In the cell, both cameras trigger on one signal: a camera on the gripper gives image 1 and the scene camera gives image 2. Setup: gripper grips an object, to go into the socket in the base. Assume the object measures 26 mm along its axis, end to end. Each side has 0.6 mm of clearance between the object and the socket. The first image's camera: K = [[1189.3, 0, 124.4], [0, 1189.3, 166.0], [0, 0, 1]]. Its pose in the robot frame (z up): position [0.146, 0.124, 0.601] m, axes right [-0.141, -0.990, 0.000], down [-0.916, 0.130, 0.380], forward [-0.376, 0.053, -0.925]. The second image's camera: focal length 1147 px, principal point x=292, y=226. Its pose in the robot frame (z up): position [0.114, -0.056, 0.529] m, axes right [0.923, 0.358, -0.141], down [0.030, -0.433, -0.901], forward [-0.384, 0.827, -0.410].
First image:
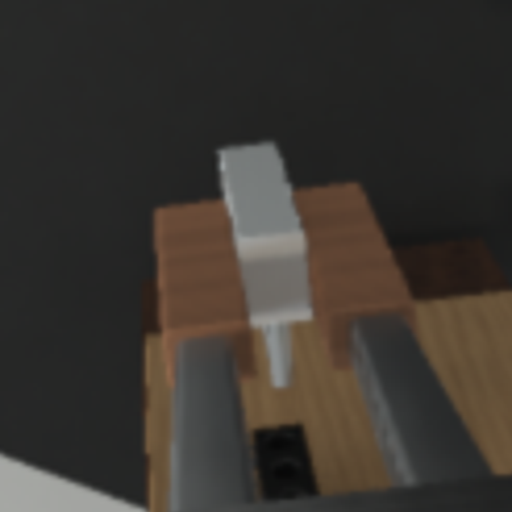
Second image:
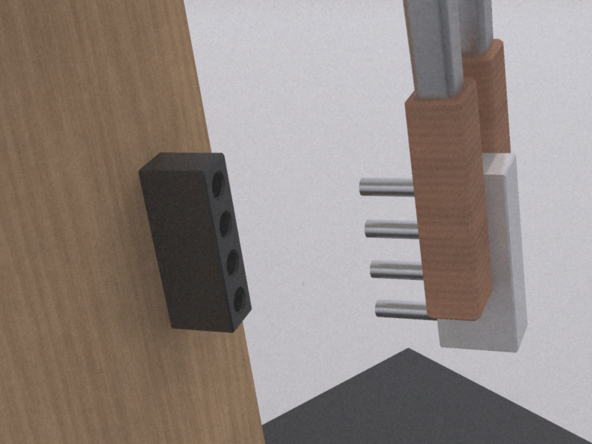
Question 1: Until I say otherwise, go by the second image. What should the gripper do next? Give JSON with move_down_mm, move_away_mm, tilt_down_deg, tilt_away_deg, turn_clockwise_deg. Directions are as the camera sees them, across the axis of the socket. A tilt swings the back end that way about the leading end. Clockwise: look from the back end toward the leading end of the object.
{"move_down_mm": 0.2, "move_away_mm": 0.3, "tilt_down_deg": 0, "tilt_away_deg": 0, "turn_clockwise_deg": 0}
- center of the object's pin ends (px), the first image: x=273, y=339
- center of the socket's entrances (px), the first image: x=288, y=483
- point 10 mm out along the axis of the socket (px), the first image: x=283, y=432
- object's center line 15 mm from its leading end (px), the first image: x=264, y=253
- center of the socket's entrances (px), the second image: x=229, y=244
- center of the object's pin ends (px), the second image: x=370, y=248
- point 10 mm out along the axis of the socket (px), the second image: x=278, y=246
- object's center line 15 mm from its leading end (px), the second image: x=453, y=252
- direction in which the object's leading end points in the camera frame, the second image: [-0.92, -0.03, 0.39]
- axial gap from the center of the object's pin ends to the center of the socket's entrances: 27.6 mm
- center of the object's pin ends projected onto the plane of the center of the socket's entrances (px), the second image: x=228, y=243
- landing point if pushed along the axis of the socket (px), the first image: x=289, y=484
